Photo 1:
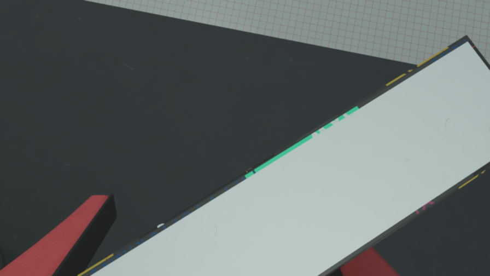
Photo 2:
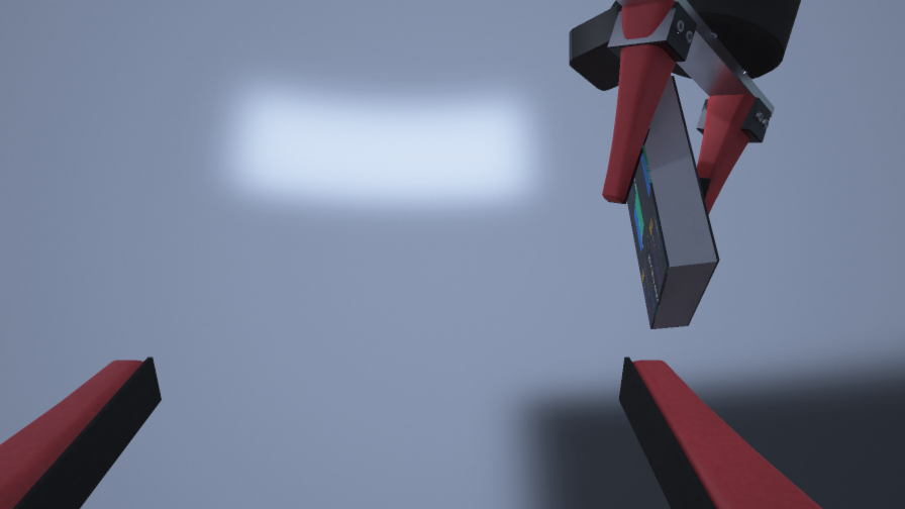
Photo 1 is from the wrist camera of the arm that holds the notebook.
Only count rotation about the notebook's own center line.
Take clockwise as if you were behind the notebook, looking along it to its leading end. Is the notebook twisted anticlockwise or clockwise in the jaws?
Anticlockwise
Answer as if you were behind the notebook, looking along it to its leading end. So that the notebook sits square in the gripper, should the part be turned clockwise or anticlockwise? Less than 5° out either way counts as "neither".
Clockwise
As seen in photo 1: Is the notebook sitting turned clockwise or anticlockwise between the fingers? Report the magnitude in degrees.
Anticlockwise, 31°
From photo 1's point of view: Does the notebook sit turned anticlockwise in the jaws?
Yes
